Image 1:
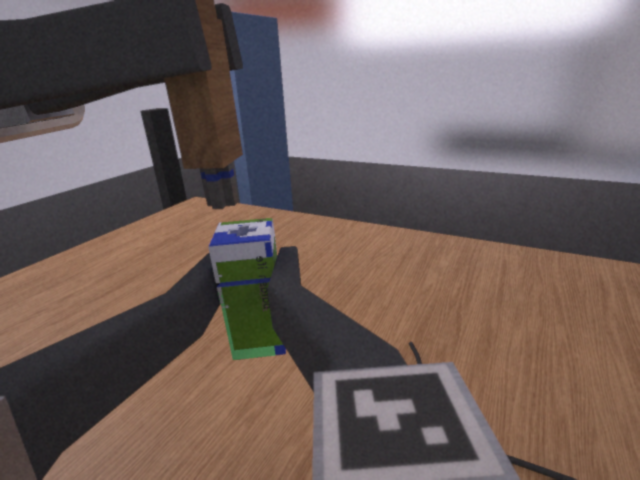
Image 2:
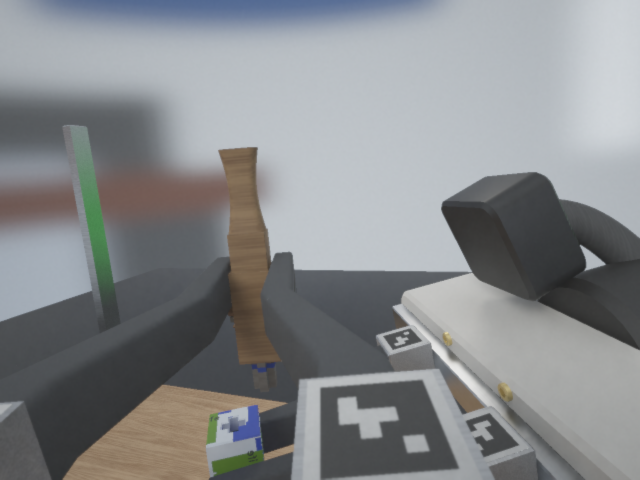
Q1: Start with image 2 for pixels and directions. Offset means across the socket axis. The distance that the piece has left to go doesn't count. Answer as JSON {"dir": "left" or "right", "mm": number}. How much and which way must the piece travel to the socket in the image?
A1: {"dir": "left", "mm": 10.7}
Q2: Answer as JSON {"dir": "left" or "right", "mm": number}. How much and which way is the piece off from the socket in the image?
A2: {"dir": "right", "mm": 10.7}
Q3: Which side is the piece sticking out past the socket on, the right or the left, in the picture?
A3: right
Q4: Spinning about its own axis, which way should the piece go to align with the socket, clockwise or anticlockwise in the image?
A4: It should go anticlockwise.
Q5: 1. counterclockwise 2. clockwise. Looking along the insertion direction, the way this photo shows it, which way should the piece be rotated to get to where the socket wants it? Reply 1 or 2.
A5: 1
